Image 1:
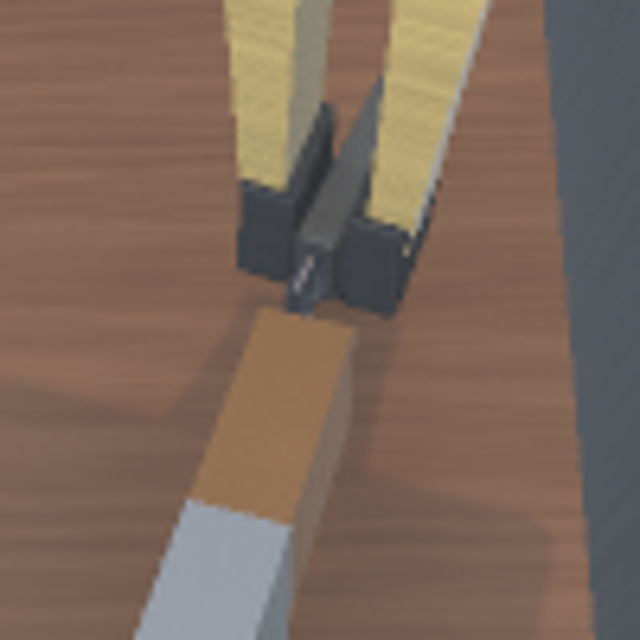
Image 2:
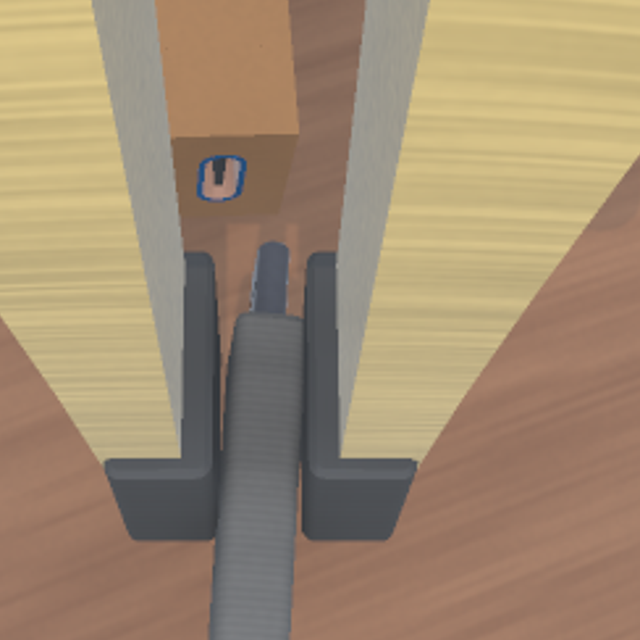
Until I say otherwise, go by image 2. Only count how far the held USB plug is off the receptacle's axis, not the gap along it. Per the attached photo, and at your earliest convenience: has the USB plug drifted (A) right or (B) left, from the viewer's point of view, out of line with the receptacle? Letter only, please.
A

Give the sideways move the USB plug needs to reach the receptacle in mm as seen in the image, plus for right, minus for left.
-4 mm

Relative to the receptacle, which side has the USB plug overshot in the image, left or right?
Right

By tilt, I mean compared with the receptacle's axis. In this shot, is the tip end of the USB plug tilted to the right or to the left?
It's tilted to the right.

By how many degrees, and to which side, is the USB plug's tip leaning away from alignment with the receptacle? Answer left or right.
7 degrees, right

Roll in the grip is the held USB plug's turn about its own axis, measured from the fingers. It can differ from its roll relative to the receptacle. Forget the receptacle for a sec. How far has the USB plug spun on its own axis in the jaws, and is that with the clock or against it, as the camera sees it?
5 degrees with the clock

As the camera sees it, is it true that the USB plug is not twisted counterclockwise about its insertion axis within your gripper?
Yes

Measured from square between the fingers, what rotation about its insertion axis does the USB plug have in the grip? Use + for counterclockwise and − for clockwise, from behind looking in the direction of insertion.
-5°

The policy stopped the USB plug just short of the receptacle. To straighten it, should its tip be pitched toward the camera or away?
Its tip should be pitched toward the camera.

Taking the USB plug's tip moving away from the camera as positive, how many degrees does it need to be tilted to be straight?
-8°

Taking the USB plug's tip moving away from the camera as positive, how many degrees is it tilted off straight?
8°
